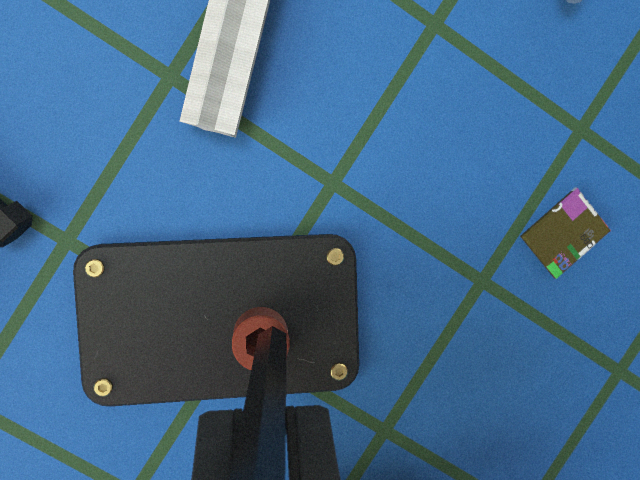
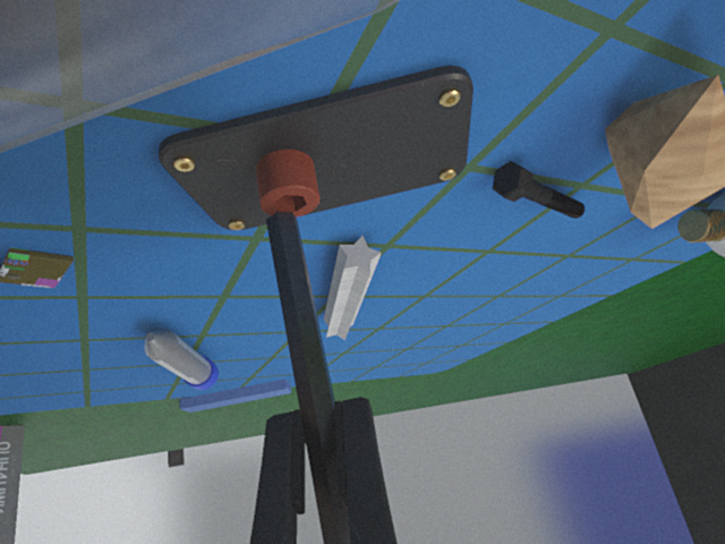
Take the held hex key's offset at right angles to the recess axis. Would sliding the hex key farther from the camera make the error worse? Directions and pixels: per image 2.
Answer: Yes

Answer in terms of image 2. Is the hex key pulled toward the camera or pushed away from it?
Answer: pushed

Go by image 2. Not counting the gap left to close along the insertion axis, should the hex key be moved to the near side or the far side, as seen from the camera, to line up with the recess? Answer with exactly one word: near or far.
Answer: near

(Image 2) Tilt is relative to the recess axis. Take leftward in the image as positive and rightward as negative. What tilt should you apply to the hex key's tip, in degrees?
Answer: -3°

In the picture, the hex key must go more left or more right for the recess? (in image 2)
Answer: More right

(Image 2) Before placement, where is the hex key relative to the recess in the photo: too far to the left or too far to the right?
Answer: It's too far to the left.

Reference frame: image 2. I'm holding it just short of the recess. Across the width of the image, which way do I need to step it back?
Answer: To the right.
